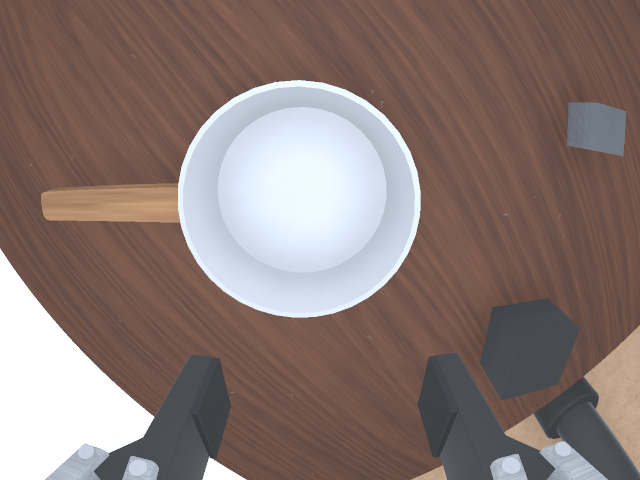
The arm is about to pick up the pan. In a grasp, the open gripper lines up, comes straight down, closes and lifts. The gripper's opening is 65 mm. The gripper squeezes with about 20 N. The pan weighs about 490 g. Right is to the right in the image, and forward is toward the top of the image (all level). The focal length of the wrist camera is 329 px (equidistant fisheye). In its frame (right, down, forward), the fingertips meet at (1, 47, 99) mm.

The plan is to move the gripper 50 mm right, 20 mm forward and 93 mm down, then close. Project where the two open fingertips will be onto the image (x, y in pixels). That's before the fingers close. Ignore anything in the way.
(356, 234) and (465, 234)

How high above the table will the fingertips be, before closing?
53 mm

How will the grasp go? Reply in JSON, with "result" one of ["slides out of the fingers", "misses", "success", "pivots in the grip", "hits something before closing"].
{"result": "misses"}

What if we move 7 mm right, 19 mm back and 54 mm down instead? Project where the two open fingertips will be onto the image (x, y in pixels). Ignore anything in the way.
(271, 334) and (402, 333)

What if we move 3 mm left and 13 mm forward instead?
(208, 351) and (419, 351)

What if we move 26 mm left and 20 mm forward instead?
(142, 329) and (348, 337)

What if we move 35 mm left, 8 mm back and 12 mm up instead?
(129, 409) and (315, 429)
